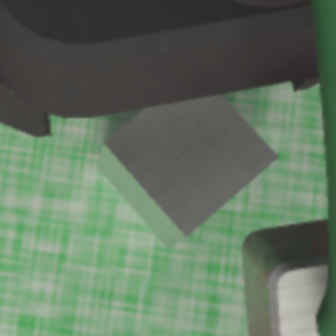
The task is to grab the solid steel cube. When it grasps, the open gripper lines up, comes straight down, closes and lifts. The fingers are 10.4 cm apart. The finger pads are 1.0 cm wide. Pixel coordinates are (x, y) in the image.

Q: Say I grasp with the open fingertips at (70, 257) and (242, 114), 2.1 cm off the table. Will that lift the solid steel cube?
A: Yes.
